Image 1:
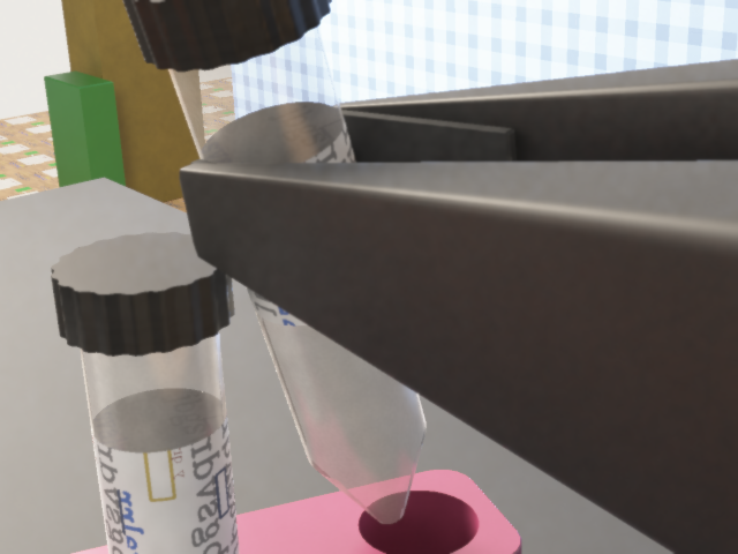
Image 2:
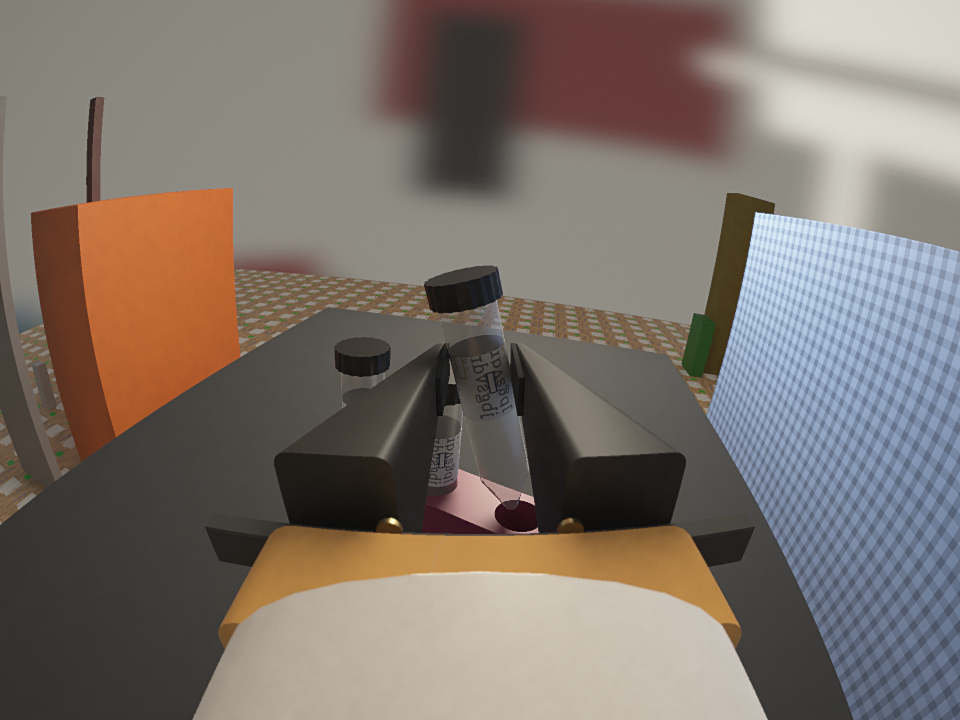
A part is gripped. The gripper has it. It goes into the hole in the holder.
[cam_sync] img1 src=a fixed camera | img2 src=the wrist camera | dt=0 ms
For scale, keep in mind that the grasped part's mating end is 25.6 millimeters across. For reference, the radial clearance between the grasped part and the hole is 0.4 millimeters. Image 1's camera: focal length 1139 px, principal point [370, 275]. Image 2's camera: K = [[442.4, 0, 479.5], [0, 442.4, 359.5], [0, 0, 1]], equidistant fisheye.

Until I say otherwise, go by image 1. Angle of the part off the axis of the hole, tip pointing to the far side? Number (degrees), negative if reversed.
13

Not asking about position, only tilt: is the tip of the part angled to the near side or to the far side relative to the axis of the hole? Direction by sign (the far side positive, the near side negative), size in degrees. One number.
13

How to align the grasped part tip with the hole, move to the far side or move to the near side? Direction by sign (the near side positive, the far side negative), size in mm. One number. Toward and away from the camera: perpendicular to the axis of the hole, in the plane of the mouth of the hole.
0

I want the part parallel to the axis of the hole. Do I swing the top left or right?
right

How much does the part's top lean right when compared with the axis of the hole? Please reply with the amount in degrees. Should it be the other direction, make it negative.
-11
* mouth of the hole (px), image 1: [418, 522]
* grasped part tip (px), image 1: [389, 512]
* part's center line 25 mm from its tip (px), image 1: [363, 428]
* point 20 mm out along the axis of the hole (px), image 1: [416, 442]
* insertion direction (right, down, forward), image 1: [0.04, 0.93, 0.36]
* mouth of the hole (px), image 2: [518, 515]
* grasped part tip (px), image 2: [511, 505]
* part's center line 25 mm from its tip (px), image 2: [503, 469]
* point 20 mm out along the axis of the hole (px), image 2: [524, 486]
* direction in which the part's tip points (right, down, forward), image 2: [0.20, 0.91, 0.37]
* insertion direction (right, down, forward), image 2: [-0.09, 0.92, 0.37]
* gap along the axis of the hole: 3 mm
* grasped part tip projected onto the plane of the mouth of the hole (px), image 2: [511, 509]
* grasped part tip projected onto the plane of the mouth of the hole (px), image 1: [390, 523]
